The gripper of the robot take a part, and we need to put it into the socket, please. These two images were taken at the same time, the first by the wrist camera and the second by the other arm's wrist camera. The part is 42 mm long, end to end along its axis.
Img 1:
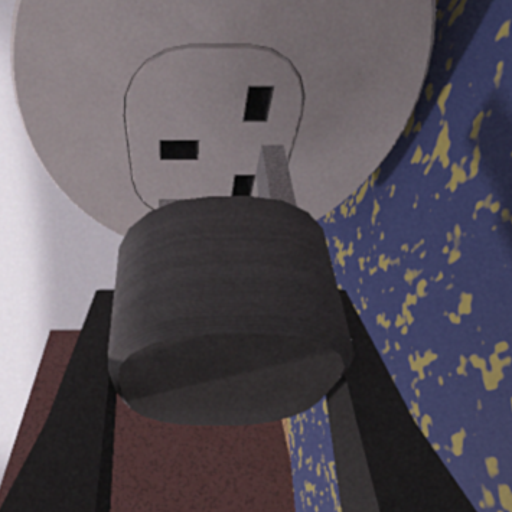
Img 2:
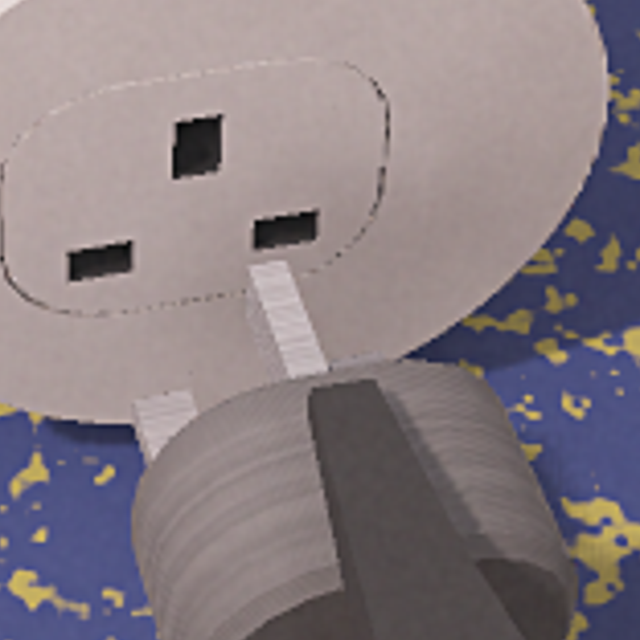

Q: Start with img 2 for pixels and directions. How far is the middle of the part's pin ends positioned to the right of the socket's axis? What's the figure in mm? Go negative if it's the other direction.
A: 2

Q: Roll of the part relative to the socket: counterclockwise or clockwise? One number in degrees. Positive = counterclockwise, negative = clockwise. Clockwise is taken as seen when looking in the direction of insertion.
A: 0

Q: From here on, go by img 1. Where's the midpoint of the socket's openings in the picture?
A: (210, 150)

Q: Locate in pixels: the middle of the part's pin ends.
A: (213, 205)

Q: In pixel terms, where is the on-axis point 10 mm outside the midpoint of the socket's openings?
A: (211, 178)

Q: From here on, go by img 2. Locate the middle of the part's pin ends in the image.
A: (261, 329)

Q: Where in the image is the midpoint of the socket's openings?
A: (195, 191)

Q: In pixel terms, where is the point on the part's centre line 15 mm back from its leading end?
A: (303, 441)

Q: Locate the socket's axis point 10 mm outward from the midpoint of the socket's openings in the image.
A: (217, 259)

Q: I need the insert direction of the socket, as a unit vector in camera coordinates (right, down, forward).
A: [-0.21, -0.64, 0.74]

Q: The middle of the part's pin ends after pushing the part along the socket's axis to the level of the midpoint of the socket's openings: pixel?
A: (214, 186)

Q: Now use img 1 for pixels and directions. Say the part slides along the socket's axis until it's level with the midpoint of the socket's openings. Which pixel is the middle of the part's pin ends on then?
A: (209, 142)
